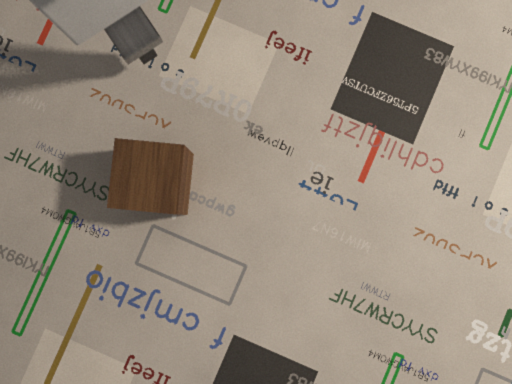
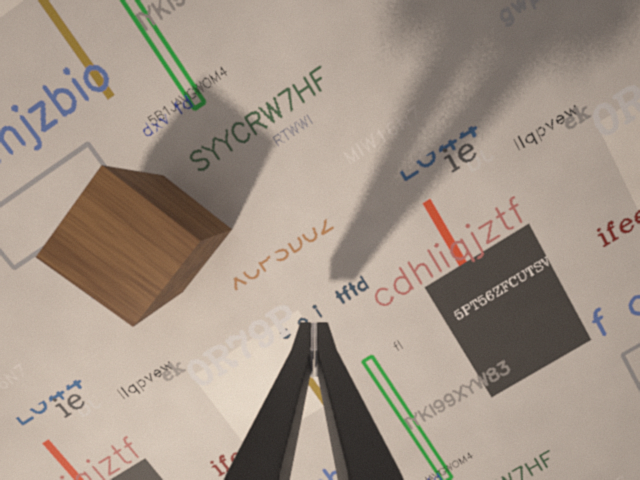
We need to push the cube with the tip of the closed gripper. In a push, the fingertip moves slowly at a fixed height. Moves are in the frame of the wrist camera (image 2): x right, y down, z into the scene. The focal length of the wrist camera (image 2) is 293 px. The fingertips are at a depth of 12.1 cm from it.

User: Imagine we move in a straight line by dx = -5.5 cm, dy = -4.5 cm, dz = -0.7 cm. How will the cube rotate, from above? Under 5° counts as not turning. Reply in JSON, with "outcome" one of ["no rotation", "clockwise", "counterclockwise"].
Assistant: {"outcome": "counterclockwise"}

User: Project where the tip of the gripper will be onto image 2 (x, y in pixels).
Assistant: (171, 223)

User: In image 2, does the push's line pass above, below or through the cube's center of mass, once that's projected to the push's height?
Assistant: Above it
